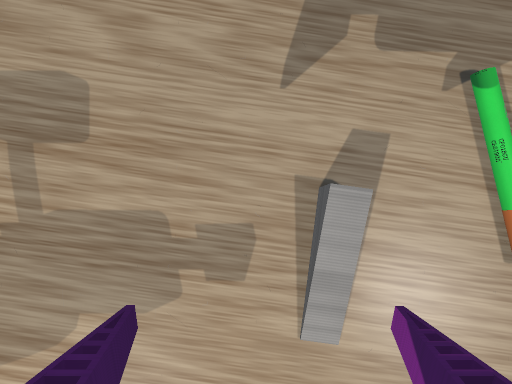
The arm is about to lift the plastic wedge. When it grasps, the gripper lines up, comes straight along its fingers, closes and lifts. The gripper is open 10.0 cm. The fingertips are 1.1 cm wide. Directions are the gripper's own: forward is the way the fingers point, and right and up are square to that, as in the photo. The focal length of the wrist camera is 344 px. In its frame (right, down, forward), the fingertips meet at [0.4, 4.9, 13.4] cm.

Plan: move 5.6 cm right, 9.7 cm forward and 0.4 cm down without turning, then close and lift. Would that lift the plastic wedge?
Yes.

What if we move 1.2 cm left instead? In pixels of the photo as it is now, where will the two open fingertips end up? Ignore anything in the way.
[106, 316] and [363, 317]

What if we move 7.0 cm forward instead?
[174, 231] and [346, 232]
